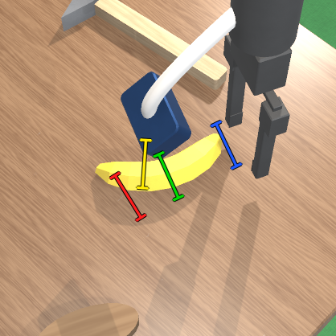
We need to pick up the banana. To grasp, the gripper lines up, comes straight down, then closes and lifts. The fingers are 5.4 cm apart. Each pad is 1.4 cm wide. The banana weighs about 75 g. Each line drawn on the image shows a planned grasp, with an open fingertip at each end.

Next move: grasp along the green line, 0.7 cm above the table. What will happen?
It's held firmly, and lifts cleanly.
